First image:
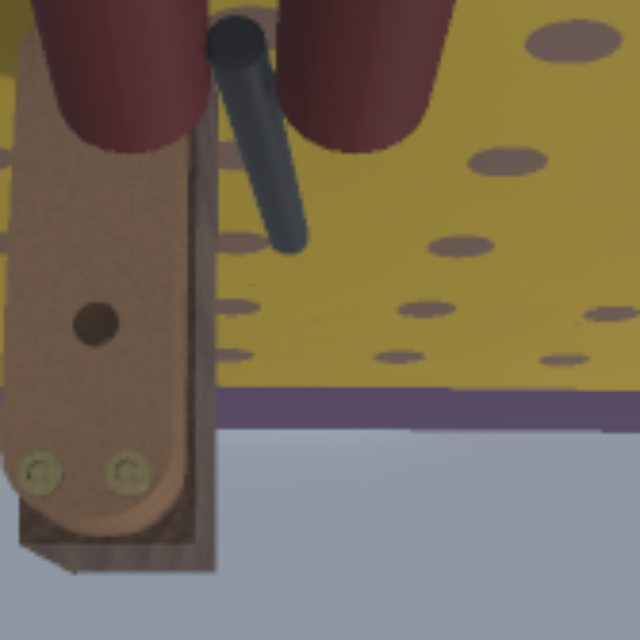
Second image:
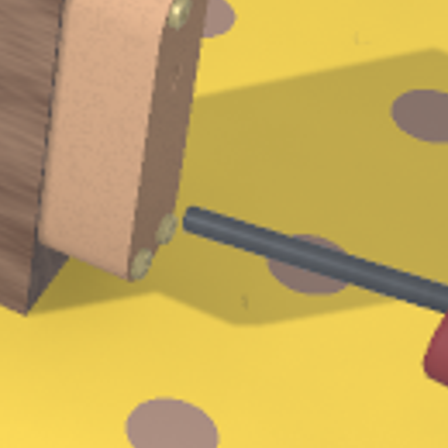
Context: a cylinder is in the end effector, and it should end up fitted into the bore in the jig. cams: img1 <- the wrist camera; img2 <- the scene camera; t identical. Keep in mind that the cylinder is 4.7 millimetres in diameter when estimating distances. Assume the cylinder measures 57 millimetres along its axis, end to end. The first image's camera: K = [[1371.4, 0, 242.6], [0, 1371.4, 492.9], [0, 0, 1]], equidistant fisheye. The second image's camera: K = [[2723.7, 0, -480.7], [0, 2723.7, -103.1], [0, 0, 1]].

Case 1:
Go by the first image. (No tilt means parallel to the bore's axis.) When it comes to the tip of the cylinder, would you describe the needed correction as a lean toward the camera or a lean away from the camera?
Toward
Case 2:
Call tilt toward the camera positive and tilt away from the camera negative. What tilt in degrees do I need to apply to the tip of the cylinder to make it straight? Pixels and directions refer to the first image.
+3°
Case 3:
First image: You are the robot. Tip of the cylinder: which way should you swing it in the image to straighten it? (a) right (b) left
b
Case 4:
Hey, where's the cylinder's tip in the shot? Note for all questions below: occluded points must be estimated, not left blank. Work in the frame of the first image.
(289, 237)
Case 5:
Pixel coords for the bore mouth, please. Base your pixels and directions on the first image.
(95, 324)
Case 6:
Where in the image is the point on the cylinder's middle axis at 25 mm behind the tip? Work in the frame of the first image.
(270, 169)
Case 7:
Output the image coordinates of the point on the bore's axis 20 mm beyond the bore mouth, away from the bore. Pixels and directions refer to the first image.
(68, 275)
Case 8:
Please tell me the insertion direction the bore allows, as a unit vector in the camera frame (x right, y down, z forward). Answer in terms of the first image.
[0.05, 0.15, 0.99]
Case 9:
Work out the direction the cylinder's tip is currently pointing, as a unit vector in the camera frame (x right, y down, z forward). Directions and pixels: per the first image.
[0.11, 0.08, 0.99]
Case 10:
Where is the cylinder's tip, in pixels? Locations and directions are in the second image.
(185, 217)
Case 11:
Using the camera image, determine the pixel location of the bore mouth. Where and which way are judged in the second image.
(173, 80)
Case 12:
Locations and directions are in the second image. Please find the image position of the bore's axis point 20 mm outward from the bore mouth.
(281, 122)
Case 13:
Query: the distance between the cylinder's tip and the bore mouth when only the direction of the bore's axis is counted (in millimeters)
14
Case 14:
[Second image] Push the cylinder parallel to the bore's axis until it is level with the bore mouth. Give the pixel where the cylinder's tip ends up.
(108, 185)
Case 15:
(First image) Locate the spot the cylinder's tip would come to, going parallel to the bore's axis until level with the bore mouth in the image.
(291, 274)
